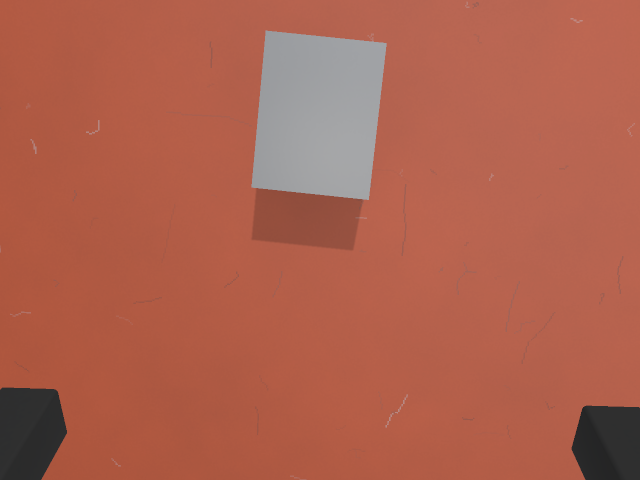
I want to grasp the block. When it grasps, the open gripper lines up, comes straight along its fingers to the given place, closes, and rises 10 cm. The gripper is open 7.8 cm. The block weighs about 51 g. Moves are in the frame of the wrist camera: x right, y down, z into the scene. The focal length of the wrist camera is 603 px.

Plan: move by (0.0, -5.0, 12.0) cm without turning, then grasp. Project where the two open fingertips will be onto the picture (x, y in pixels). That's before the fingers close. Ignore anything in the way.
(207, 174) and (429, 179)

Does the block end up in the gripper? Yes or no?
Yes

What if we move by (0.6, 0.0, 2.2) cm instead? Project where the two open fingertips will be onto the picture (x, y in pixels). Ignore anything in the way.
(146, 378) and (560, 391)

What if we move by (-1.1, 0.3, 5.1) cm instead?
(108, 363) and (438, 373)

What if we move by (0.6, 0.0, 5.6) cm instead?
(184, 347) and (504, 356)

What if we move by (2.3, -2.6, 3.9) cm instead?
(246, 242) and (608, 252)

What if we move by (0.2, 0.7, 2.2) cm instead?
(124, 414) and (540, 428)
